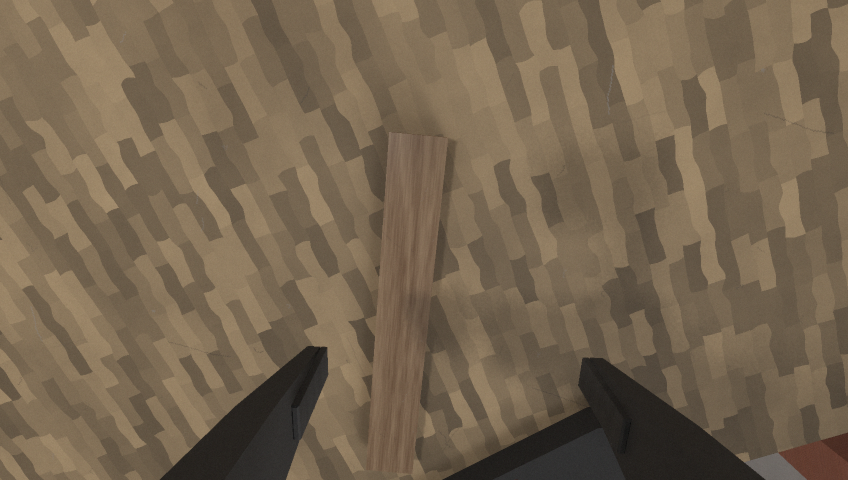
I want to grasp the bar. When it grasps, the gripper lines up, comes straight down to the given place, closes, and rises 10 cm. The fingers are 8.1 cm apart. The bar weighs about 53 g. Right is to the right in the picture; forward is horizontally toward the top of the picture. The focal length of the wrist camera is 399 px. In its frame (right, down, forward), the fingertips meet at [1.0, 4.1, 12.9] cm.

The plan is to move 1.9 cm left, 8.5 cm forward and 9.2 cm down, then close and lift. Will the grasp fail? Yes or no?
Yes

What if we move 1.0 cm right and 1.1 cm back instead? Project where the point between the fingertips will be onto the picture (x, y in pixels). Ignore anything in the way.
[482, 395]

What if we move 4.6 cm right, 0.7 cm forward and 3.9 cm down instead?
[562, 297]
